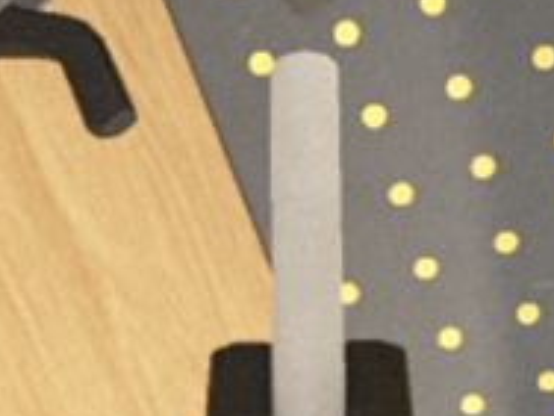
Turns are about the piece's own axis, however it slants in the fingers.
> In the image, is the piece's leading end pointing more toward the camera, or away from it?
Away
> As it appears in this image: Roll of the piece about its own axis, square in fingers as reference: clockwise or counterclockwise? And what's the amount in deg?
0 degrees
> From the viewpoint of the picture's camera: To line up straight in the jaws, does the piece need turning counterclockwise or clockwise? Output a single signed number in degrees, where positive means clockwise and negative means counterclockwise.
0
